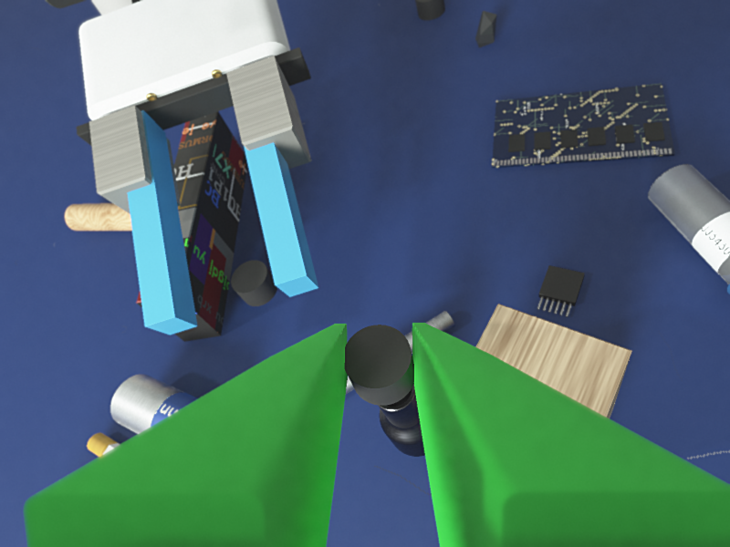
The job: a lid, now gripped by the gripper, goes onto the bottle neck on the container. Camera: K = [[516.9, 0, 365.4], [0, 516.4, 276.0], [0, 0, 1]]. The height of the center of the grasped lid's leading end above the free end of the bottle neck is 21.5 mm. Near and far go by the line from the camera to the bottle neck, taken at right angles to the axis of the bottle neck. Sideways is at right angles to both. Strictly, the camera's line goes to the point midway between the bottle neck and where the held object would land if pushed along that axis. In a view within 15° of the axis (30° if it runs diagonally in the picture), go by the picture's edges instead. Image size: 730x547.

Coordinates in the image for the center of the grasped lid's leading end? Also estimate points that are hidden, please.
[383, 374]
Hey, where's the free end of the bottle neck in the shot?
[393, 388]
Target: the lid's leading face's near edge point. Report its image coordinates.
[399, 400]
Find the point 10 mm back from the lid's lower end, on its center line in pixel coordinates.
[378, 361]
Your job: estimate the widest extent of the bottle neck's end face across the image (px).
45
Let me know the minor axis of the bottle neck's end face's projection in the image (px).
42
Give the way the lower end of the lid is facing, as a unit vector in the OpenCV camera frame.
[0.17, 0.55, 0.82]
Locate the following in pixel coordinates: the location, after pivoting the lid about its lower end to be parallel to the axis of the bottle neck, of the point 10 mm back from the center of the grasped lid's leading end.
[375, 362]
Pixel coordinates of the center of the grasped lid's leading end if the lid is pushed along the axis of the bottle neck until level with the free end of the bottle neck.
[397, 397]
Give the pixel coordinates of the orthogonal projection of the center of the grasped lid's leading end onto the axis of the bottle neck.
[379, 364]
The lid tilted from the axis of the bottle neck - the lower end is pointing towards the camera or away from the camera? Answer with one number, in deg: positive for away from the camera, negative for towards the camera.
3
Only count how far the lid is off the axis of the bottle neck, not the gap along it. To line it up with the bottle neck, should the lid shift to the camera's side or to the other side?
the other side
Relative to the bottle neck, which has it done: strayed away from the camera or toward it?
toward
